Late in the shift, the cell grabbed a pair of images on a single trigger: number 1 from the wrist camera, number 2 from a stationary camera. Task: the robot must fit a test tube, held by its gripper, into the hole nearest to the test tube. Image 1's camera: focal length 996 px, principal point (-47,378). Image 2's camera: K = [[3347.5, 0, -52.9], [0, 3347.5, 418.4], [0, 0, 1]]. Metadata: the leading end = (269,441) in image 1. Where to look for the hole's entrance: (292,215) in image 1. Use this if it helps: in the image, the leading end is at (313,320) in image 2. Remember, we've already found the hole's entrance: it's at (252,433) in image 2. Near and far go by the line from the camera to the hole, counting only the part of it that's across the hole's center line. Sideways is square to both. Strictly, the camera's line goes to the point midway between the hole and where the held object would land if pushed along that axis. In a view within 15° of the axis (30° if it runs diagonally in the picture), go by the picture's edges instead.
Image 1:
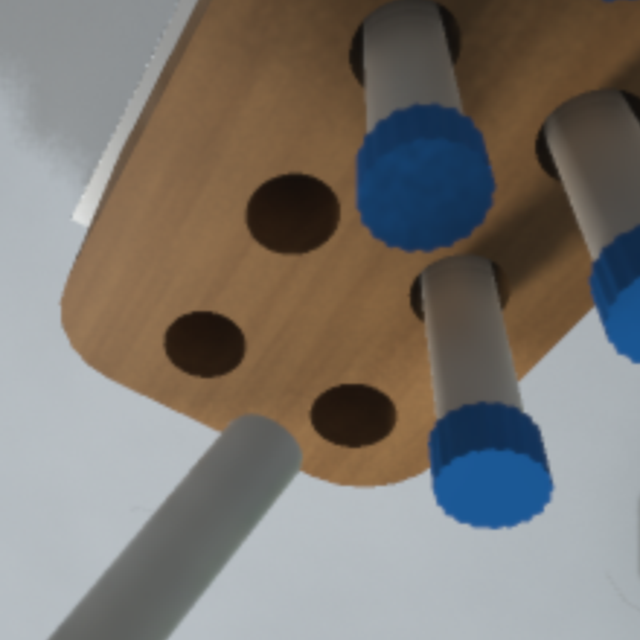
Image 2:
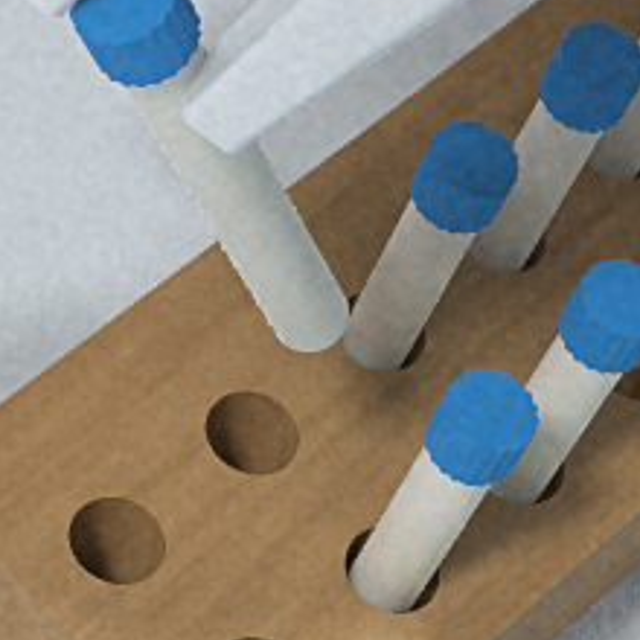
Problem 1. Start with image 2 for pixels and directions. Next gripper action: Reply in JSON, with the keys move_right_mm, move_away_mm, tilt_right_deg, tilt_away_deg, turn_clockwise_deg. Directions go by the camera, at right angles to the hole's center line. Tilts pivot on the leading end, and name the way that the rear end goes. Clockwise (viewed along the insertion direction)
{"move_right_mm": -0.4, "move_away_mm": 7.4, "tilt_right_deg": 26, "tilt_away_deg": 18, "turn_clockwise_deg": 0}
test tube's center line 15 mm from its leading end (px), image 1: (183,546)
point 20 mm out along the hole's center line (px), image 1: (285,299)
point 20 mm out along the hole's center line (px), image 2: (297,343)
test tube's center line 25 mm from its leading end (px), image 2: (247,208)
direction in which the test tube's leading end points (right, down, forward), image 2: [0.35, 0.42, 0.84]
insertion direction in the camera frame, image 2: [-0.17, 0.50, 0.85]
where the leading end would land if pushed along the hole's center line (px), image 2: (230,482)
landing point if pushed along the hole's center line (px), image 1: (285,267)

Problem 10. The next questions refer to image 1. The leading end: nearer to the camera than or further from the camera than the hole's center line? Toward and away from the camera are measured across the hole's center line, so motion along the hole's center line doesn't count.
further

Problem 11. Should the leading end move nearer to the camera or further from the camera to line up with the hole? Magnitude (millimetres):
nearer, 7.4 mm
